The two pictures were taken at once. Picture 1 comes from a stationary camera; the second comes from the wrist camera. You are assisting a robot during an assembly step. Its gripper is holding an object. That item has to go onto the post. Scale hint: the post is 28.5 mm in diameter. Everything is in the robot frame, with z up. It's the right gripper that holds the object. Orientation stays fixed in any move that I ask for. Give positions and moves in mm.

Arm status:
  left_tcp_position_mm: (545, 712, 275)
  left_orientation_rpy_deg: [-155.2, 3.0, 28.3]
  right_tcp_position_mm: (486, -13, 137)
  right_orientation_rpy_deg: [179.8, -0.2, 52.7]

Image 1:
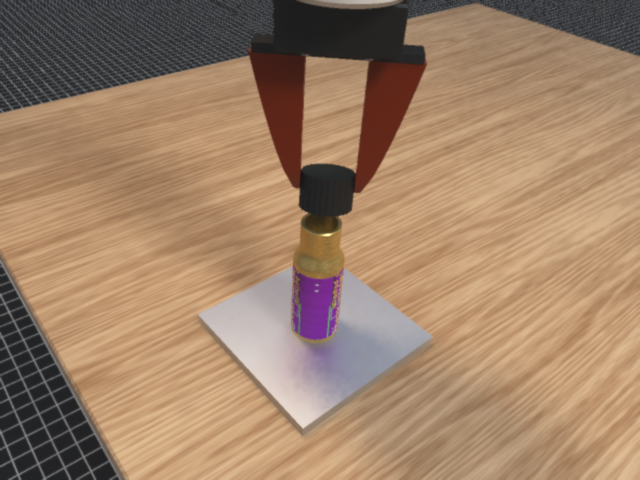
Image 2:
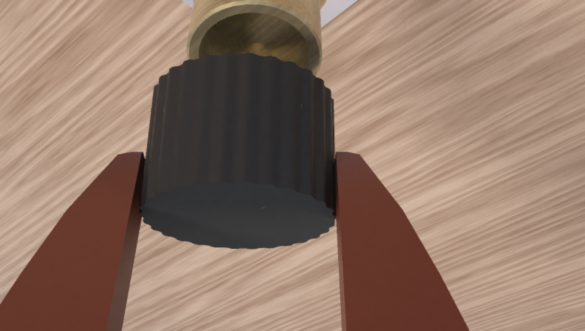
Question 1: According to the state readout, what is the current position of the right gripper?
(486, -13, 137)
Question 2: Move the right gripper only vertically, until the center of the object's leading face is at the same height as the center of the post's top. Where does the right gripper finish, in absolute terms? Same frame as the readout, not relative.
(486, -13, 125)
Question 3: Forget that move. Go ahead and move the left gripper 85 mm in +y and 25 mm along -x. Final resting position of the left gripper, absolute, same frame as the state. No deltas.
(520, 797, 275)
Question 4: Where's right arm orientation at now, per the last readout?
[179.8, -0.2, 52.7]
